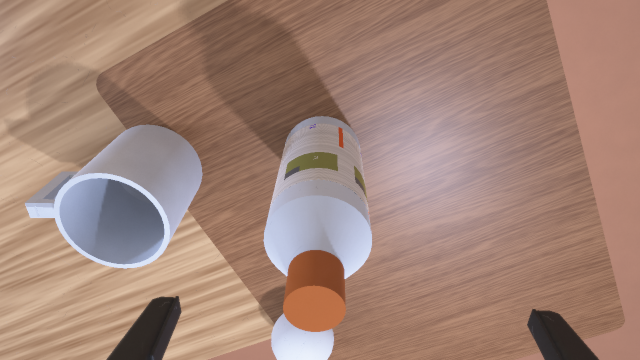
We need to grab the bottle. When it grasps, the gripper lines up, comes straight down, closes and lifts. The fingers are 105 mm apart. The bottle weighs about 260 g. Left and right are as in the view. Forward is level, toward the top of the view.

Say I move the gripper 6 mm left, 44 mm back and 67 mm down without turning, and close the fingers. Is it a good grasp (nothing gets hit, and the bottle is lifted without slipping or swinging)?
Yes.
